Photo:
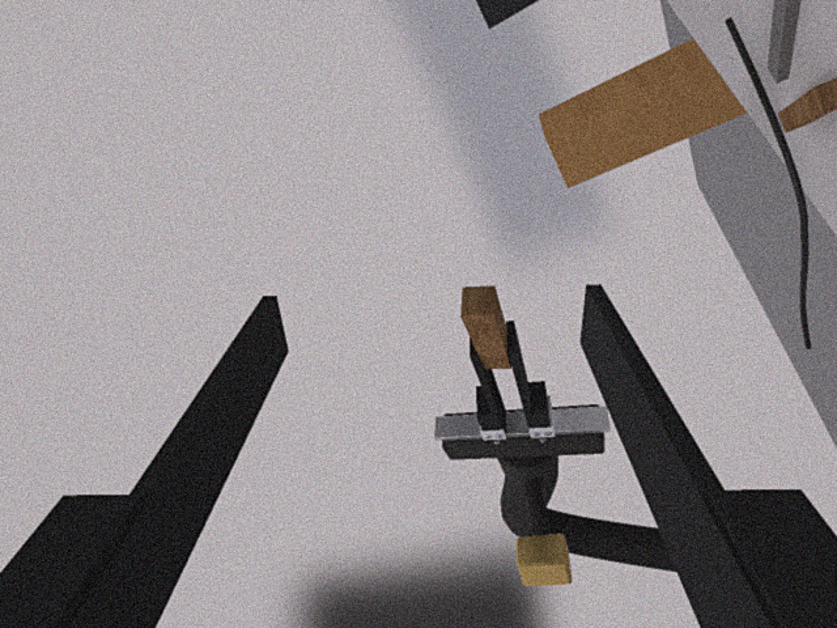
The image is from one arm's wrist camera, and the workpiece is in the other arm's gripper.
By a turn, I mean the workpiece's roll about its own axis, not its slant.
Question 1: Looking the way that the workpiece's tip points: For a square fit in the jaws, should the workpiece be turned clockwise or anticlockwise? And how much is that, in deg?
Clockwise, 5°
